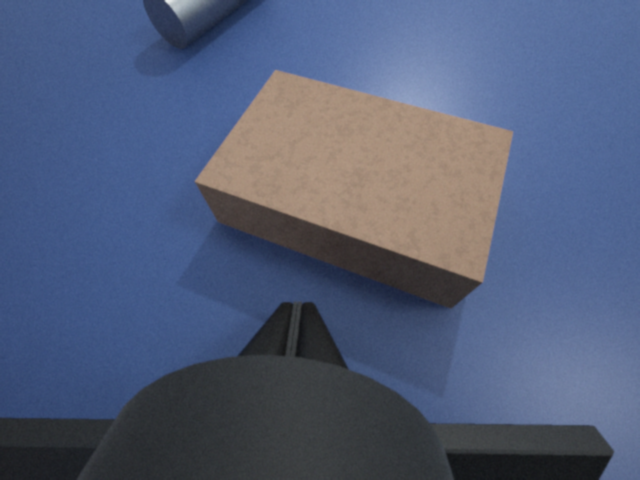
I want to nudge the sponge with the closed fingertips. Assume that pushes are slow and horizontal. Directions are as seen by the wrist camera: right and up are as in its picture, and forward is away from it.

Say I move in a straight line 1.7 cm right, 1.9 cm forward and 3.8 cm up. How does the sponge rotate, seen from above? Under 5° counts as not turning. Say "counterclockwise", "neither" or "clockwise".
neither

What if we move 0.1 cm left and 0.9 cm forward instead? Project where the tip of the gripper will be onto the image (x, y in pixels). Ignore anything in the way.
[297, 310]

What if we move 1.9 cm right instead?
[354, 316]
